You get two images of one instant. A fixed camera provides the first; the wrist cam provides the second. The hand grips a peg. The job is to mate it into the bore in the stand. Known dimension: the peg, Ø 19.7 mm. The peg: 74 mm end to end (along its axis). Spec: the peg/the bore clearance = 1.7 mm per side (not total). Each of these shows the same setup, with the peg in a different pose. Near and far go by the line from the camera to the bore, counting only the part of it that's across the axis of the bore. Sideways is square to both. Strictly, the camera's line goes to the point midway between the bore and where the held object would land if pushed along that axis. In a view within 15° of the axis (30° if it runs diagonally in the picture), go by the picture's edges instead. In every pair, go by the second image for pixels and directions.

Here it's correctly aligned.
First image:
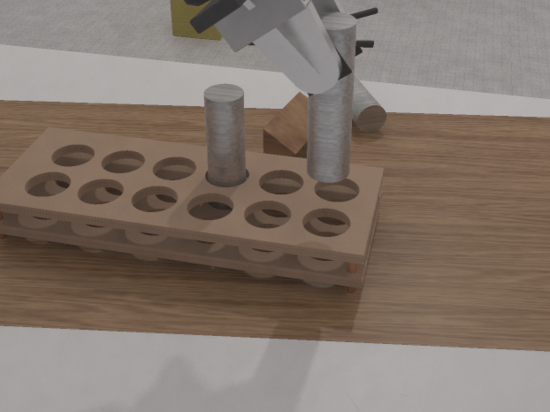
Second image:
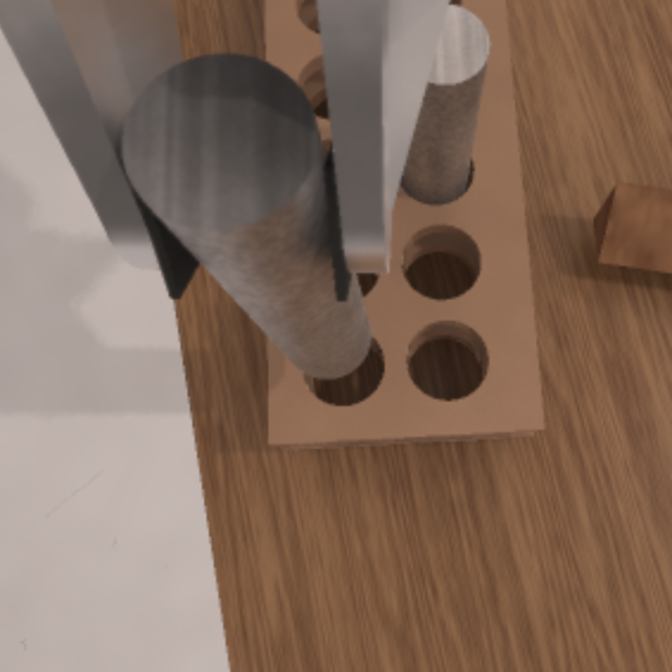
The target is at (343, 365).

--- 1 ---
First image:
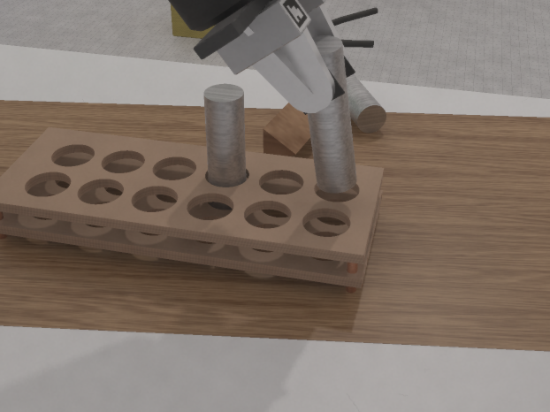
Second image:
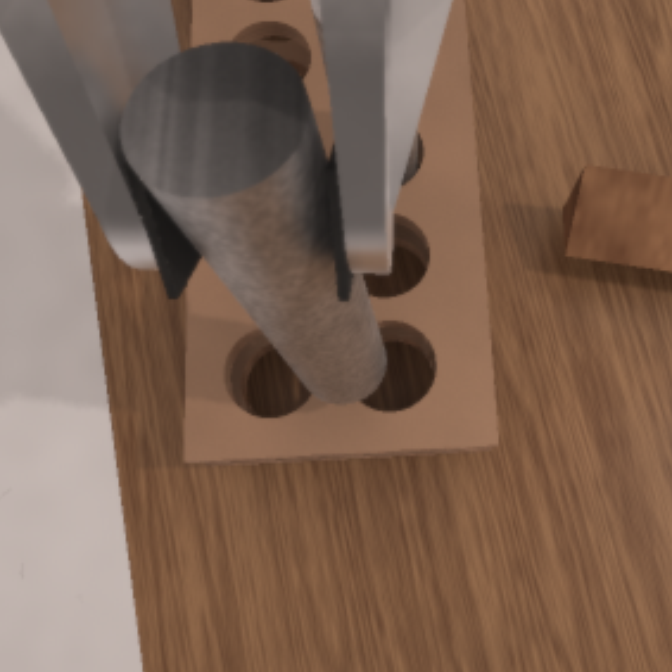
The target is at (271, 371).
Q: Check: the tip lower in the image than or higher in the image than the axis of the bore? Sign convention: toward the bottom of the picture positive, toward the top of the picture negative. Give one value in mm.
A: 0
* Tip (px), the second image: (343, 362)
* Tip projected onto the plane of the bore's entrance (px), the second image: (348, 373)
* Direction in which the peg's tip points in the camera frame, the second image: [0.05, 0.29, 0.95]

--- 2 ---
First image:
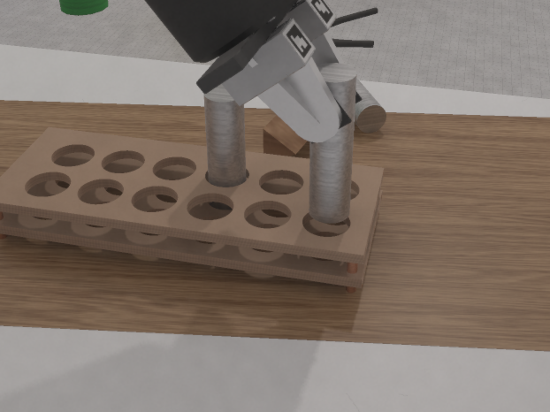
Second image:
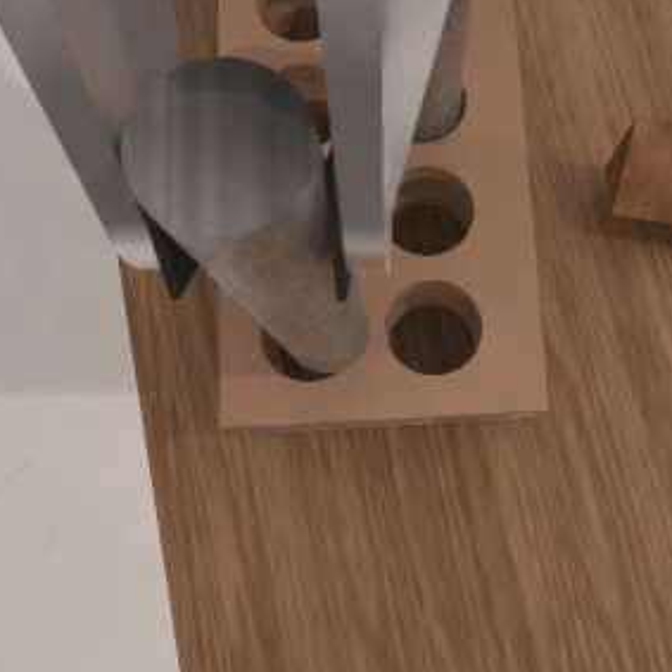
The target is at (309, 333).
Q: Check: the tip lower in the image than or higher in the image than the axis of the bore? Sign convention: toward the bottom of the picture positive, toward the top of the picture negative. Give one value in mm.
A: 0
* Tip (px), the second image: (328, 330)
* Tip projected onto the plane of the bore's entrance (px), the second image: (330, 333)
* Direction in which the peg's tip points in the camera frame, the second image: [-0.01, 0.15, 0.99]

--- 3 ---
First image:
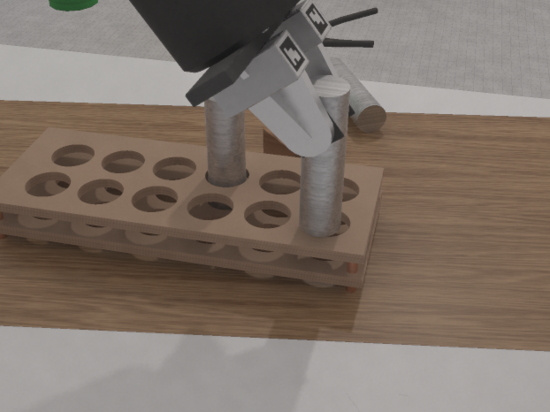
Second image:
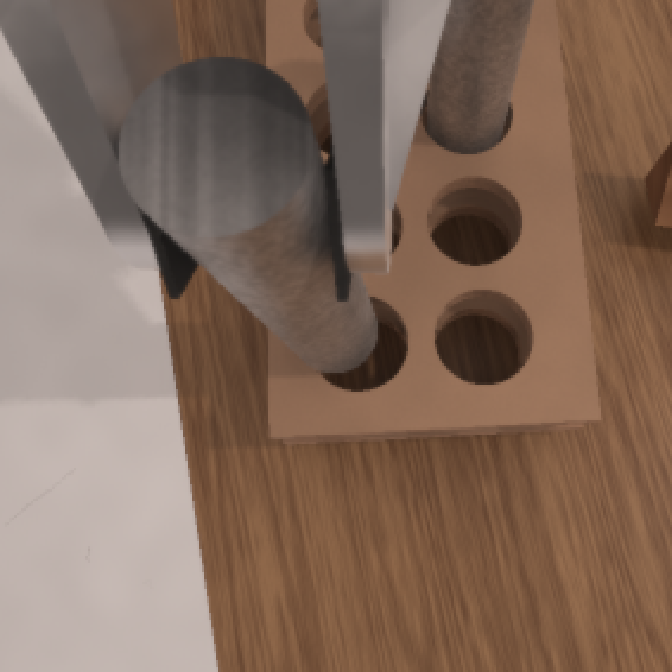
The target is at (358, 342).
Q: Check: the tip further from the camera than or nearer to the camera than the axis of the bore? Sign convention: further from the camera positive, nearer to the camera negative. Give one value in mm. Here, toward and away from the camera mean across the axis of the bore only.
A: 4
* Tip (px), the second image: (334, 330)
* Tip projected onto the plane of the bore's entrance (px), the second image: (336, 333)
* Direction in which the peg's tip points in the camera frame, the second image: [0.01, 0.15, 0.99]

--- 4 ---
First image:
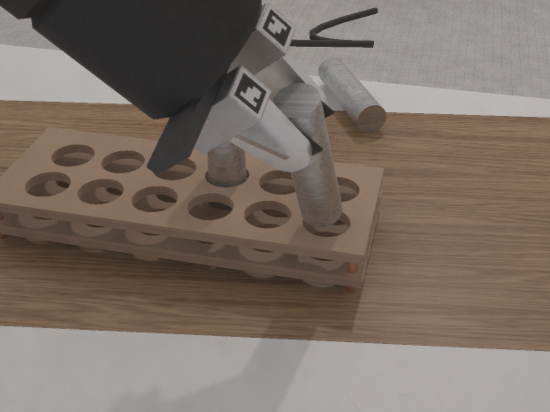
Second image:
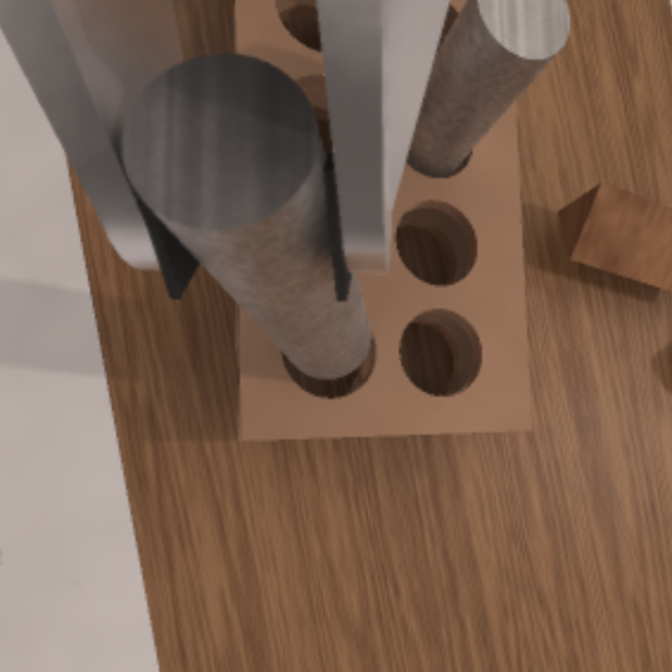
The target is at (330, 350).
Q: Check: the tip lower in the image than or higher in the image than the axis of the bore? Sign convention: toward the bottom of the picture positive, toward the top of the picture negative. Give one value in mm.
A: -2
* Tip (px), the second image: (327, 336)
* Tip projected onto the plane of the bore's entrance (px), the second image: (321, 342)
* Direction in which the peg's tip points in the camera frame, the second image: [-0.01, 0.18, 0.98]

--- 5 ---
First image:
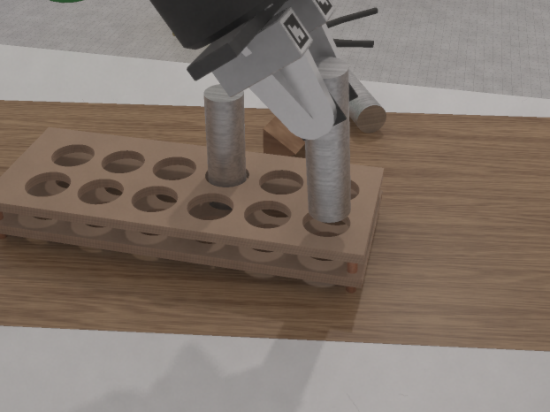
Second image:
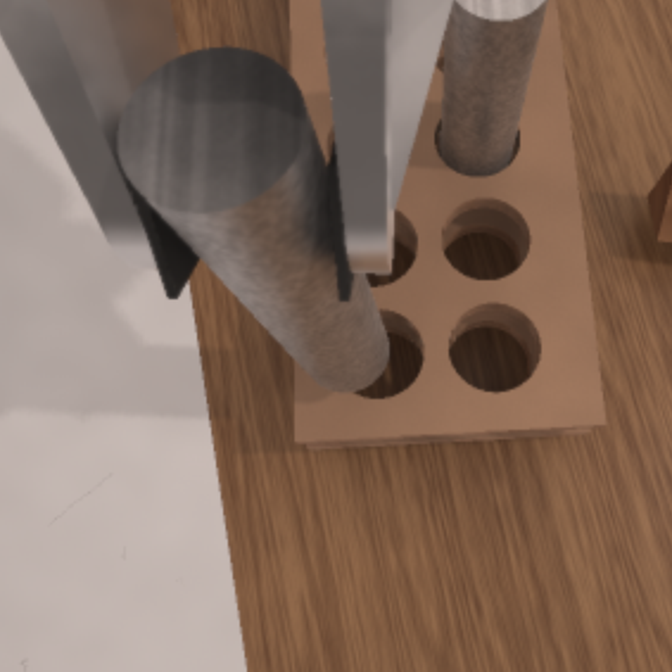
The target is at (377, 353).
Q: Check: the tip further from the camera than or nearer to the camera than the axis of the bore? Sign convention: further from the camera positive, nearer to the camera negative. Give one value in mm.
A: 0
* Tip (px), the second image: (346, 350)
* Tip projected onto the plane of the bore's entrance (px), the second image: (353, 363)
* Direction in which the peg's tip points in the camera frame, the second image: [0.06, 0.24, 0.97]
